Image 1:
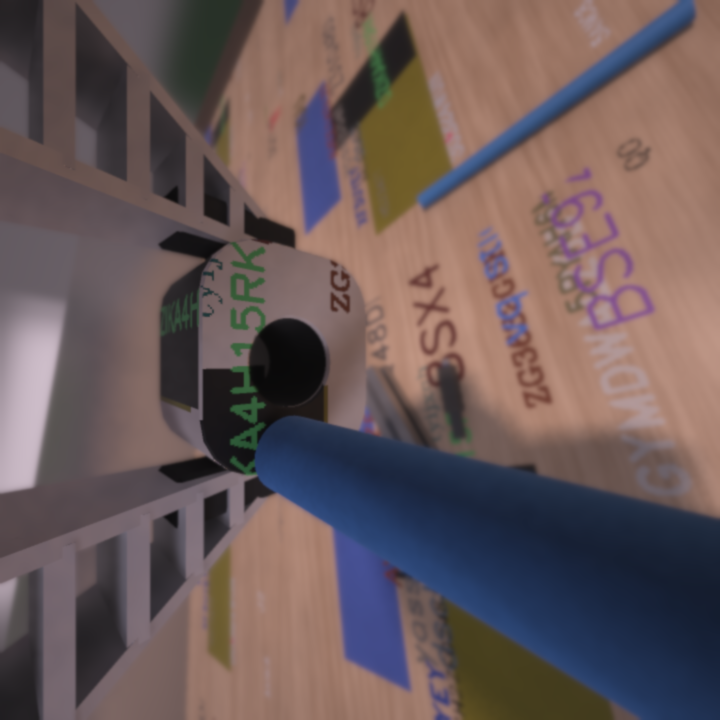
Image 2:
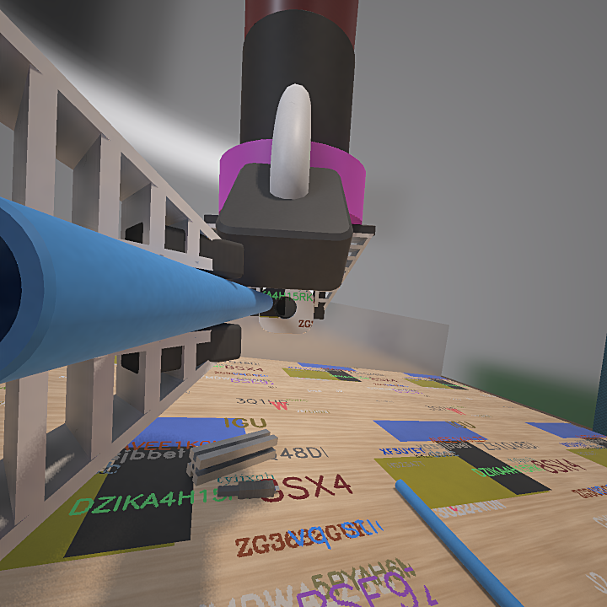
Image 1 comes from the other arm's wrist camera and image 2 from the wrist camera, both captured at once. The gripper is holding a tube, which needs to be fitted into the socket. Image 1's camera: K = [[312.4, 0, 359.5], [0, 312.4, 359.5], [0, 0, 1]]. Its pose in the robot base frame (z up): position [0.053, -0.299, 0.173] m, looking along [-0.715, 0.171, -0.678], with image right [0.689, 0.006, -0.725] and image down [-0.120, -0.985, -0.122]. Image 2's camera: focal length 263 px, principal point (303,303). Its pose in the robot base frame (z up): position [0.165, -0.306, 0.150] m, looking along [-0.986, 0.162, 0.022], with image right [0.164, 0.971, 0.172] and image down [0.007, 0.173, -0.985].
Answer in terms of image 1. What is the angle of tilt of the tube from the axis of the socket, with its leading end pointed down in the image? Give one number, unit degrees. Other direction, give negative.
-0.1
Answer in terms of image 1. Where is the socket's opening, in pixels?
(293,362)
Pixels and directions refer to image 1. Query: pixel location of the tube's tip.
(289,452)
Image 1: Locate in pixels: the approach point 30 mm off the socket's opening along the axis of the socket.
(512,364)
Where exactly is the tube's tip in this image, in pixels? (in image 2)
(264,302)
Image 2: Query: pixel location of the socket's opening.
(285,307)
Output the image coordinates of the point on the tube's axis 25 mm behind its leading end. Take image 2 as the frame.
(258,302)
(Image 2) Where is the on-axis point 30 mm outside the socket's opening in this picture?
(283,308)
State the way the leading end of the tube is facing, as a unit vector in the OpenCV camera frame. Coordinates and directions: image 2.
[-0.04, 0.00, 1.00]
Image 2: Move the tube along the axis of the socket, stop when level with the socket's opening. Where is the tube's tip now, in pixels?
(264,302)
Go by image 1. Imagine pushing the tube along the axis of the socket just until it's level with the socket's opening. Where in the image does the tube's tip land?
(279,448)
